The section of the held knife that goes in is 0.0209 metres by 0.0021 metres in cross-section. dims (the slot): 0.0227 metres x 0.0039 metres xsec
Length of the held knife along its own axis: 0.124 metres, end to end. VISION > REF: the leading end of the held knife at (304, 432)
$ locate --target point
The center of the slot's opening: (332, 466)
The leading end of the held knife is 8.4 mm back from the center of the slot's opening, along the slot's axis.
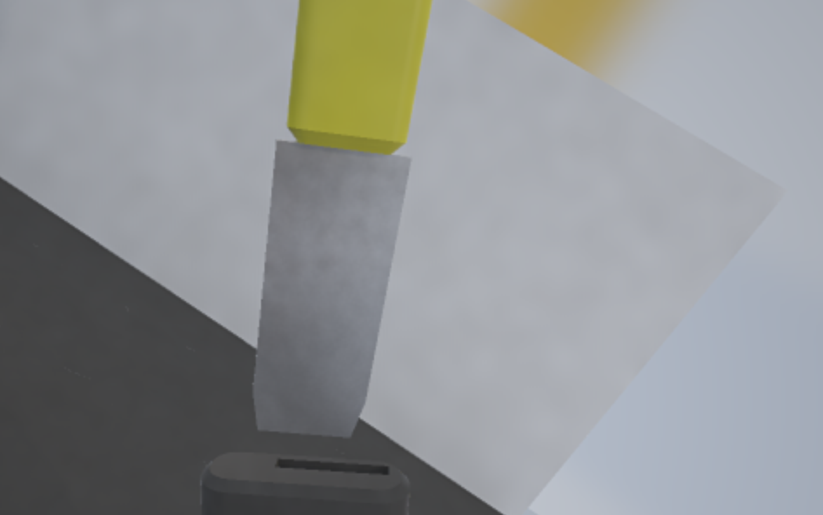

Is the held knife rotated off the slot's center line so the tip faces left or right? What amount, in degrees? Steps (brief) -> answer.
Tip at (304, 432)
50 mm back along its center line: (343, 151)
If it were straight, that would be at (311, 149)
The difference has a component of 32.7 px right
At about 6.33 px/mm, that's 32.7 / 6.33 = 5.2 mm
Its back end leans asin(5.2 / 50) = 6° that way, so its tip points left
Answer: 6° left
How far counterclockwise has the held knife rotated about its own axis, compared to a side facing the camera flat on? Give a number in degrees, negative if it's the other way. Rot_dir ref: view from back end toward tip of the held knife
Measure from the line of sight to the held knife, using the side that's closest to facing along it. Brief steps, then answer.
Across its tip, its midline runs from (257, 428) to (349, 436)
Square to the camera, that would run from (258, 426) to (350, 439)
So it's rolled about 7° counterclockwise
Answer: 7
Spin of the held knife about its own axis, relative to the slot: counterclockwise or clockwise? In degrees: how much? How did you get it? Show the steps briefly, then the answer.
Across its tip, its midline runs from (257, 428) to (349, 436)
Matched to the slot, that would run from (258, 425) to (350, 440)
So it's rolled about 9° counterclockwise
Answer: 9° counterclockwise
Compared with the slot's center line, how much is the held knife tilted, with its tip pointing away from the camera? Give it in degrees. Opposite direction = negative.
6
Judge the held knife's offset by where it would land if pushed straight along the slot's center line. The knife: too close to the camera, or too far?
Too close
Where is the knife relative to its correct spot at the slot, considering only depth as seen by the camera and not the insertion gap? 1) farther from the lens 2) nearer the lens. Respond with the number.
2
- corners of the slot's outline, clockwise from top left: (277, 458), (389, 466), (389, 475), (274, 467)
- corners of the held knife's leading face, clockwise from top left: (257, 427), (349, 435), (350, 437), (257, 430)
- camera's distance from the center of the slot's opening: 11.9 cm
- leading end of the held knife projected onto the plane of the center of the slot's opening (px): (303, 472)
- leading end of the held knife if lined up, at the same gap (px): (334, 427)
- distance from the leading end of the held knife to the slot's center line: 6.4 mm
